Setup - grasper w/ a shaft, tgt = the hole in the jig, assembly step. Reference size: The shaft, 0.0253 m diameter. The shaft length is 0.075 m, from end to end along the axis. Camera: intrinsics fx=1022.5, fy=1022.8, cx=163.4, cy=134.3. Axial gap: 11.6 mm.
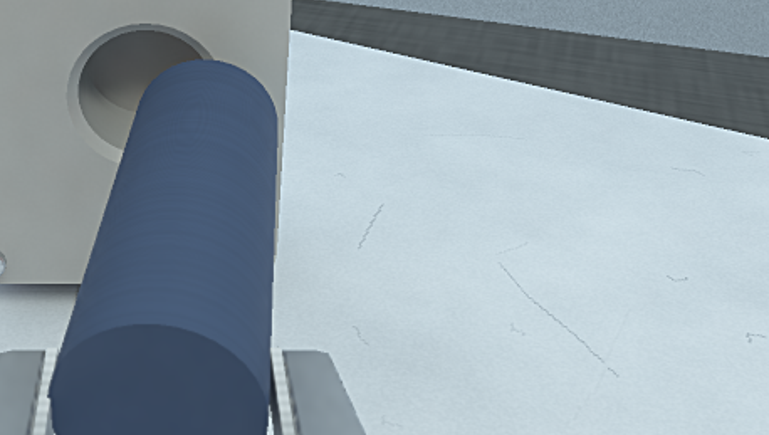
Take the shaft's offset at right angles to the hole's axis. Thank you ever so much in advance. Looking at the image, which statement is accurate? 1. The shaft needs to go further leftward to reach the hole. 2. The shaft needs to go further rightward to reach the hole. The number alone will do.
1
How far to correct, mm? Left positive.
11.0 mm
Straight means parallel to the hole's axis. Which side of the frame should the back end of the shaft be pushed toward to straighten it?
Right
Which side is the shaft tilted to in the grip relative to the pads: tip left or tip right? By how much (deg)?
Right, 6°
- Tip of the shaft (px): (206, 125)
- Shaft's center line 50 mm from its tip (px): (178, 288)
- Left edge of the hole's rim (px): (77, 99)
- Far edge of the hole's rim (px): (148, 158)
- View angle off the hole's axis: 25°
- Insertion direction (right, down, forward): [0.00, -0.45, 0.89]
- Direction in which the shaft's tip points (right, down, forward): [0.11, -0.45, 0.89]
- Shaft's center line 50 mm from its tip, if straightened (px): (220, 289)
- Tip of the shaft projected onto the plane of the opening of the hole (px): (204, 98)
